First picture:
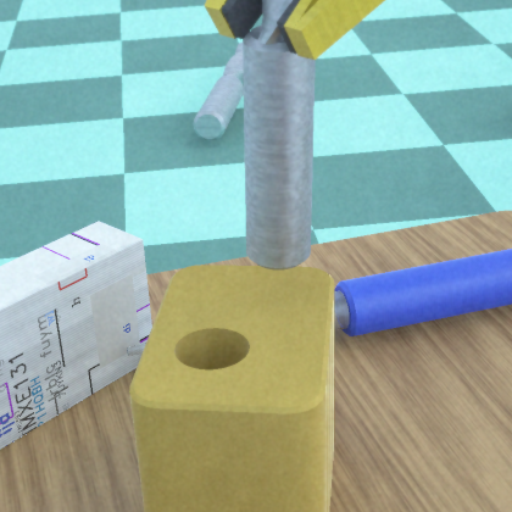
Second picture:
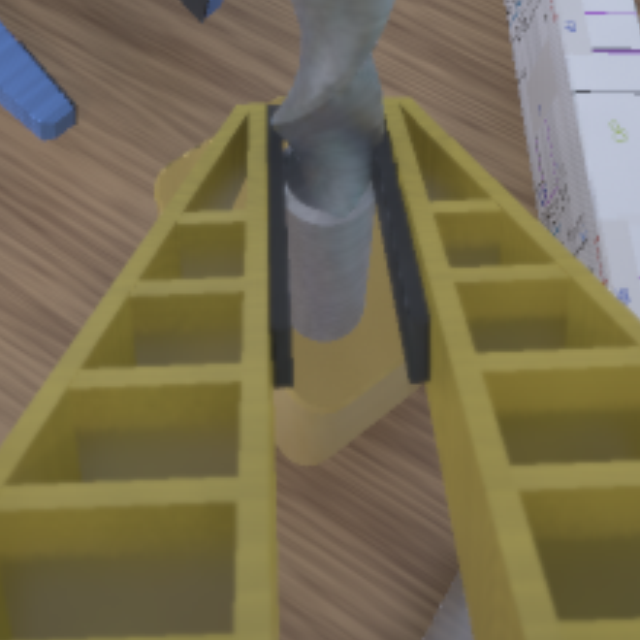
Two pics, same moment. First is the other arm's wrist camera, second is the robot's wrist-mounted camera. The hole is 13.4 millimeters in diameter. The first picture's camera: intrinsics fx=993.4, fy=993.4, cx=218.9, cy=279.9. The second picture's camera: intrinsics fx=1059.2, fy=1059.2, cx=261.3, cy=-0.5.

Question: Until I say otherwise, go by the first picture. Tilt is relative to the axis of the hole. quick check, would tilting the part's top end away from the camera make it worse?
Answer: no
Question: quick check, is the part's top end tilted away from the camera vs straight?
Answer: no
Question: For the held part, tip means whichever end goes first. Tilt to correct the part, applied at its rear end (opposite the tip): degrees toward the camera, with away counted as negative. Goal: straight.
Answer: -3°
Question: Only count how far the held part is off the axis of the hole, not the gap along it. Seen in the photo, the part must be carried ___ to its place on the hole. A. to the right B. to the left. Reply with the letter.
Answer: B
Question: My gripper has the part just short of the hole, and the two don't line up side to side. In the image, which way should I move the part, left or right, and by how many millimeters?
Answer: Left, 13.0 mm
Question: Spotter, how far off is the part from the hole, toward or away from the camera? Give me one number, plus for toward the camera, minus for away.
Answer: -17.6 mm
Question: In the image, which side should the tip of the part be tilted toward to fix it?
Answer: Right
